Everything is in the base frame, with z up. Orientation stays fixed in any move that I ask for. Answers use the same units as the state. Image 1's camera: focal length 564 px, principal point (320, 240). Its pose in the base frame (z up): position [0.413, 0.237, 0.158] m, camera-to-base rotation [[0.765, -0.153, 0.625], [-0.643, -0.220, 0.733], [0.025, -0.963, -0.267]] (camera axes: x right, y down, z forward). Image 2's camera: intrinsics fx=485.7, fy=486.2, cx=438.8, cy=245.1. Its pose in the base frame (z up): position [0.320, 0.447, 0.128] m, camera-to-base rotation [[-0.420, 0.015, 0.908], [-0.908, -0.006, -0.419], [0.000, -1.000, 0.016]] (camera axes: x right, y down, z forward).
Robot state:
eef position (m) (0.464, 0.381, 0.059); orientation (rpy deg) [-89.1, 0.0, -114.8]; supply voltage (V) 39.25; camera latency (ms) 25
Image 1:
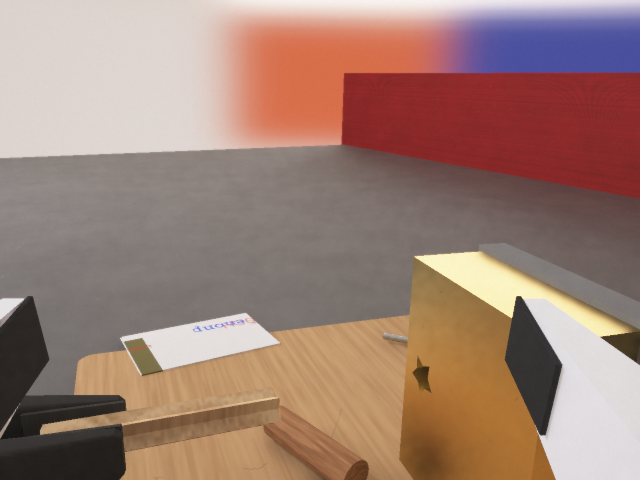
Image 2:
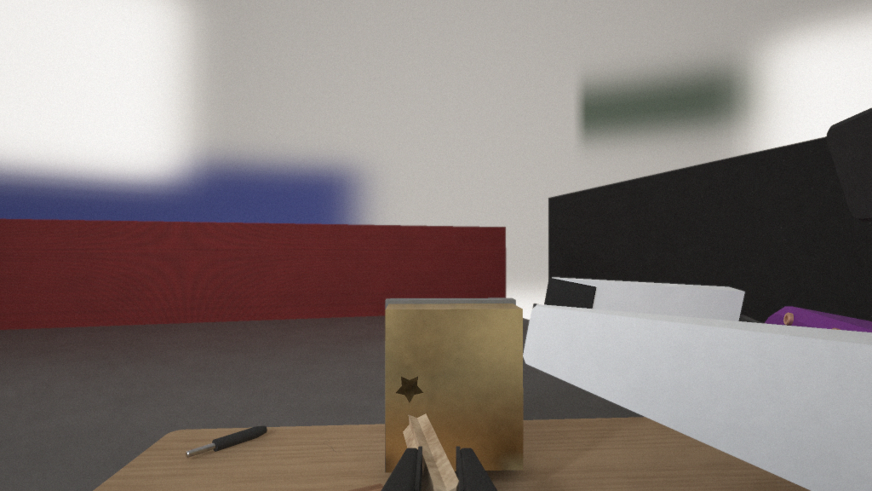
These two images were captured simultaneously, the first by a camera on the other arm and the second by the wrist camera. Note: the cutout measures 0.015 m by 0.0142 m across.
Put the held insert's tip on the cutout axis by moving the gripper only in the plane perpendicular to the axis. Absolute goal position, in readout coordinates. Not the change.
(0.466, 0.385, 0.059)
